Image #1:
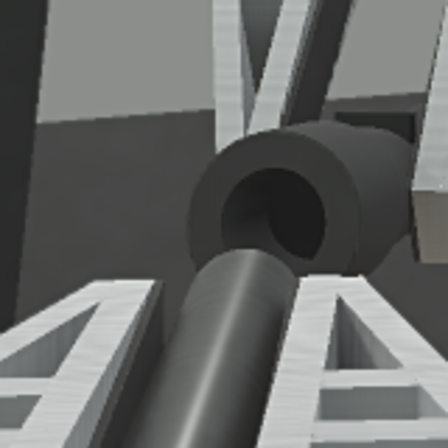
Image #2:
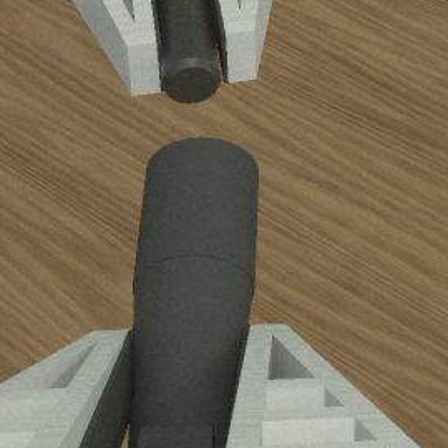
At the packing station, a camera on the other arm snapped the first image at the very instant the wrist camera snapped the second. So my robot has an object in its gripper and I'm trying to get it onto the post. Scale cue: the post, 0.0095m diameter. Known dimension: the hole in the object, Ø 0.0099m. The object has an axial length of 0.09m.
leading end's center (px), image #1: (272, 223)
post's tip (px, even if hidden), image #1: (246, 302)
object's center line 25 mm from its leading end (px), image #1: (332, 201)
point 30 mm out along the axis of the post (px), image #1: (282, 198)
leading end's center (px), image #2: (203, 171)
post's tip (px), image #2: (192, 85)
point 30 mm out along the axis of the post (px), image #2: (207, 209)
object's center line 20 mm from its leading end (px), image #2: (194, 288)
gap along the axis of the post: 21.7 mm
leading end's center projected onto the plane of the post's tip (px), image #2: (192, 84)
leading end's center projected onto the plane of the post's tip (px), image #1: (245, 301)
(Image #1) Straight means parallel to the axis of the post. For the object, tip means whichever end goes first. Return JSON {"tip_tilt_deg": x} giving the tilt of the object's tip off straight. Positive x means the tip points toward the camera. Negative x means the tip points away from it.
{"tip_tilt_deg": 8}
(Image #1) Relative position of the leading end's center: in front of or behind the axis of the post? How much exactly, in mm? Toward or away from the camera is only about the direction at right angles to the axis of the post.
in front, 0.1 mm
